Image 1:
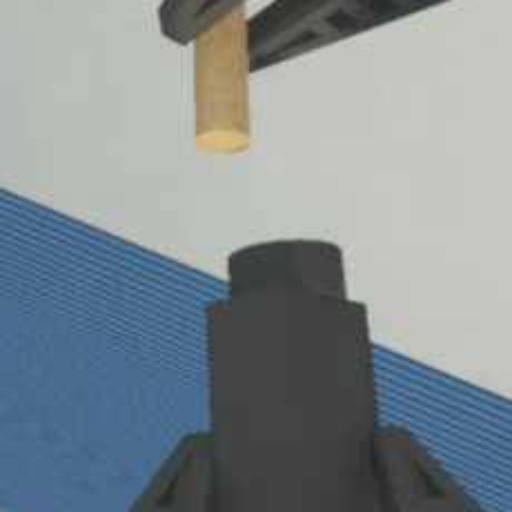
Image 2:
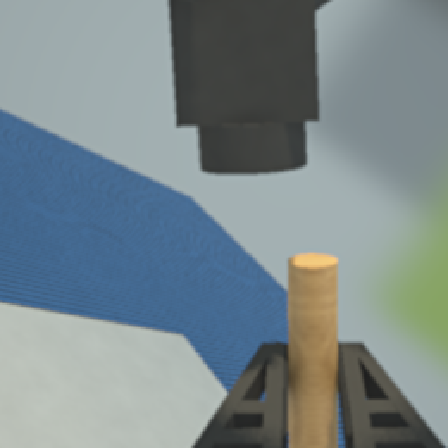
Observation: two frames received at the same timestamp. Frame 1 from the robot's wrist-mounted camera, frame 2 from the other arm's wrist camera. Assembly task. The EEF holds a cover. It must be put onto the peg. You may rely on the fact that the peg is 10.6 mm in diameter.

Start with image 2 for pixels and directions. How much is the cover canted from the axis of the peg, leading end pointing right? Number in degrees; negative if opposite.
+2
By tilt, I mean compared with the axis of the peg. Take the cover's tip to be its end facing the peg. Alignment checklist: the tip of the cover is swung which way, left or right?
right
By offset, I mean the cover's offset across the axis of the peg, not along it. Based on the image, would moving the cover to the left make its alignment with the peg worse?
Yes
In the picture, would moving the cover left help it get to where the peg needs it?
No
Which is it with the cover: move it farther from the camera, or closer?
Move it farther from the camera, 4 mm.
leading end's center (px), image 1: (284, 254)
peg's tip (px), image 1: (222, 142)
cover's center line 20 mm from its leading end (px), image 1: (293, 363)
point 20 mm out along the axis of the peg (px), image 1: (225, 244)
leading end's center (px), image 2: (254, 167)
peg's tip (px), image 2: (312, 260)
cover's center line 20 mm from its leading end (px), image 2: (249, 67)
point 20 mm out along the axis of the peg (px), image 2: (312, 166)
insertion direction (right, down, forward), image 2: [0.01, 0.99, 0.10]
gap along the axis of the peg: 20 mm
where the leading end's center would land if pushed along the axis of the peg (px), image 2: (255, 266)
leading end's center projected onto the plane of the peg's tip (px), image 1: (279, 154)
